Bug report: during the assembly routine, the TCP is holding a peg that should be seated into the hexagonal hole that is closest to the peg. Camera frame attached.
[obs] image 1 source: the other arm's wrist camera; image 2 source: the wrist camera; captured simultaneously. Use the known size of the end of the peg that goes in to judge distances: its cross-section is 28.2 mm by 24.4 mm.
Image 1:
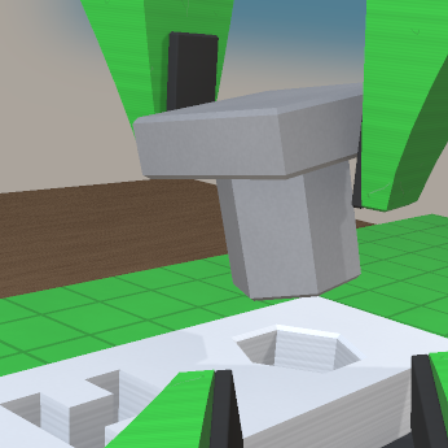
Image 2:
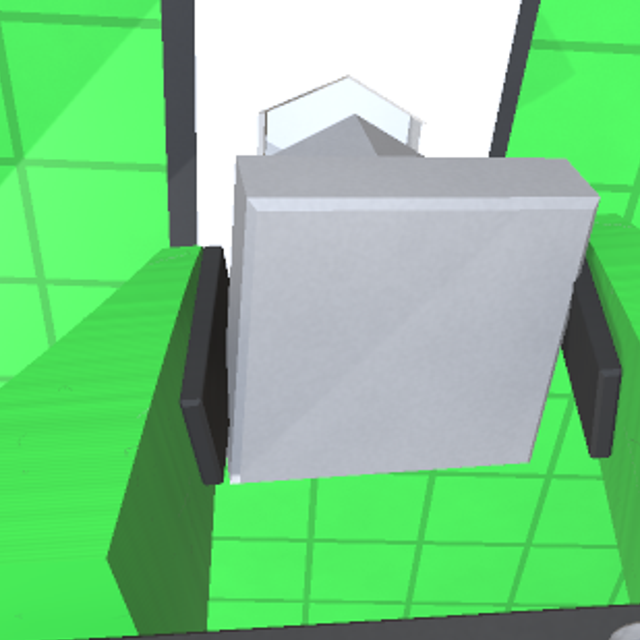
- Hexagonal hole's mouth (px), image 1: (298, 347)
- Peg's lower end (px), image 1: (296, 282)
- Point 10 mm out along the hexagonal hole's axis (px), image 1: (303, 304)
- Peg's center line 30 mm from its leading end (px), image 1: (276, 138)
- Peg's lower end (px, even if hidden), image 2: (343, 200)
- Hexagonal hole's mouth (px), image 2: (340, 159)
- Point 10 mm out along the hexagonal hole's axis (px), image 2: (341, 195)
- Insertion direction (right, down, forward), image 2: [-0.02, -0.63, 0.77]
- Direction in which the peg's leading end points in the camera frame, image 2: [-0.21, -0.52, 0.83]
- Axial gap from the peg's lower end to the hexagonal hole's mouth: 0.0155 m
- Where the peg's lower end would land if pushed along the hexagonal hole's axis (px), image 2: (342, 143)
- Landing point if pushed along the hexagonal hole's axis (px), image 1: (289, 350)
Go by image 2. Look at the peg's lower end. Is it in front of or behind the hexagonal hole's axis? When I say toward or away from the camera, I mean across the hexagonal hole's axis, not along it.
In front
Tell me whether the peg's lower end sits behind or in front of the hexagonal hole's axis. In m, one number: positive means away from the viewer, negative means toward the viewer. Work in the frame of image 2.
-0.0031
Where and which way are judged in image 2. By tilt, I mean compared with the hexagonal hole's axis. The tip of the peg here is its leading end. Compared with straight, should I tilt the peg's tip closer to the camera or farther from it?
Closer to the camera.
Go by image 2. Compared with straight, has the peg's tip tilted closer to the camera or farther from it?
Farther from the camera.
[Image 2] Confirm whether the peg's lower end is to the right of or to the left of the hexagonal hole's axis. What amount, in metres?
Right, 0.0004 m
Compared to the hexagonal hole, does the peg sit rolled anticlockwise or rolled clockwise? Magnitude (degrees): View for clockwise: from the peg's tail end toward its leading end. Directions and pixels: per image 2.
Clockwise, 2°
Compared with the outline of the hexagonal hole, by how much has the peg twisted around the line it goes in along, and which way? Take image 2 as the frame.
Clockwise, 2°.
